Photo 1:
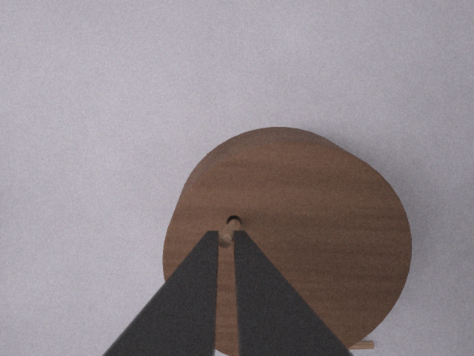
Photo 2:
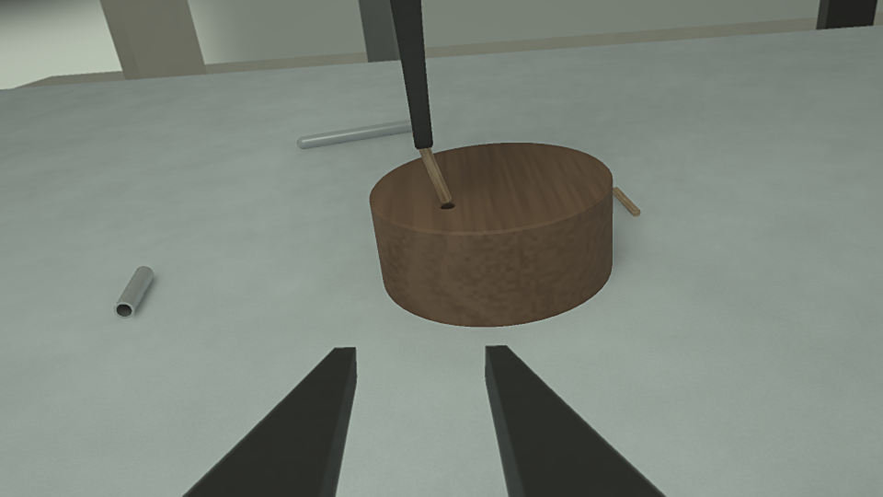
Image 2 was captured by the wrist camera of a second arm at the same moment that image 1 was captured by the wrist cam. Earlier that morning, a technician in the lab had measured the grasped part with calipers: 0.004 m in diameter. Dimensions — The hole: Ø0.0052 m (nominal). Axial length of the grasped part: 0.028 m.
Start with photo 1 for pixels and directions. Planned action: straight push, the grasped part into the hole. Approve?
Not yet. Swing the grasped part's tail end 6° right and 15° away from the camera, pivoting on its leading end. Then slide it straight in.
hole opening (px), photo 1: [234, 222]
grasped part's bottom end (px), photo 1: [234, 224]
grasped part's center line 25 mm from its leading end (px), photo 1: [225, 238]
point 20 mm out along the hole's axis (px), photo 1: [235, 248]
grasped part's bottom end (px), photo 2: [446, 199]
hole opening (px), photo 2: [447, 206]
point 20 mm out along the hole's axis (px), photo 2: [441, 153]
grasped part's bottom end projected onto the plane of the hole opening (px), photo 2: [447, 206]
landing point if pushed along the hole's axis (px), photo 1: [234, 222]
